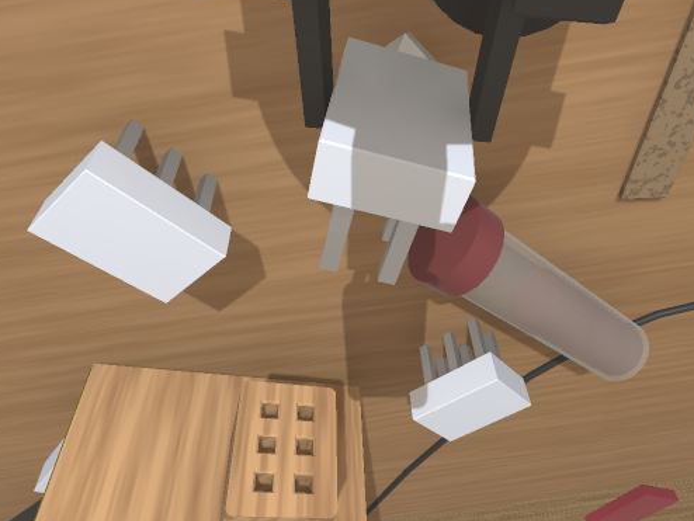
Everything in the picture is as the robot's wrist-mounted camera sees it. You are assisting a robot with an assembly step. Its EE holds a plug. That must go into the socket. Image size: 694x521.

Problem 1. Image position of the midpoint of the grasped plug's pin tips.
(364, 230)
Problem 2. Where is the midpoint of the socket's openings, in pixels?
(286, 444)
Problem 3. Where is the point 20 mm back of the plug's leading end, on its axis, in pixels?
(386, 157)
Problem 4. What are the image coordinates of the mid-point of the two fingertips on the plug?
(399, 114)
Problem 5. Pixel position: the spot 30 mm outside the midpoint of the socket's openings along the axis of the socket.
(304, 393)
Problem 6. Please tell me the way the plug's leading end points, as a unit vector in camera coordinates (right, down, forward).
[-0.26, 0.68, 0.69]
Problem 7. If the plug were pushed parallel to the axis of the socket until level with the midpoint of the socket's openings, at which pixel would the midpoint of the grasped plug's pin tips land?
(292, 434)
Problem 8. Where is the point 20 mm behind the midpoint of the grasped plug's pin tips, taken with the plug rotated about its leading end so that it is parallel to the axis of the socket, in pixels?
(390, 155)
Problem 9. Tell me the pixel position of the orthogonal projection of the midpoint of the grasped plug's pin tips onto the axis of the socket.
(356, 239)
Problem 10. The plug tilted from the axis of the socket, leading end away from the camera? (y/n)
Yes
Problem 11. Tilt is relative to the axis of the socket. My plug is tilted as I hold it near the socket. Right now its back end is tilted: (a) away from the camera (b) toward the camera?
b
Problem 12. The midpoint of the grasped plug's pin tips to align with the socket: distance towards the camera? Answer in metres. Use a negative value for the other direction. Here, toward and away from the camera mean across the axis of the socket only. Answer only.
+0.0039
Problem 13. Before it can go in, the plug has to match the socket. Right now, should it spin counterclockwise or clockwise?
counterclockwise
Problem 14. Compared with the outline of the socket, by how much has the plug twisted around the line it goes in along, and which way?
Clockwise, 8°.
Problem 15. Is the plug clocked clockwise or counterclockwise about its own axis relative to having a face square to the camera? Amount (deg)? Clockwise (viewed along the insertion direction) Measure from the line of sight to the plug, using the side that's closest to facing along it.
6° counterclockwise
